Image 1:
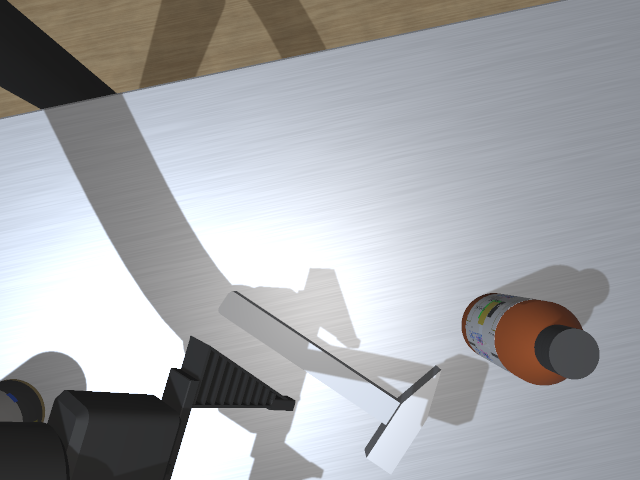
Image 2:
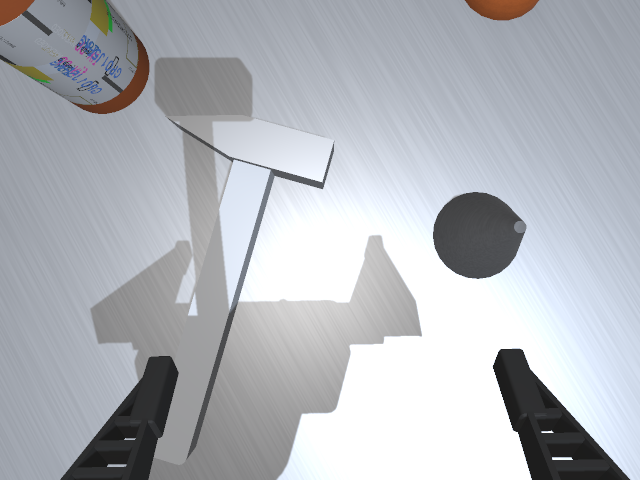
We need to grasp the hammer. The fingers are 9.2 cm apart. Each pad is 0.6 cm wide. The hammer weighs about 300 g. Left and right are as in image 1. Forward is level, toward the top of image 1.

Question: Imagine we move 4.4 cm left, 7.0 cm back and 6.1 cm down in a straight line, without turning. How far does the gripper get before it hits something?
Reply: All the way
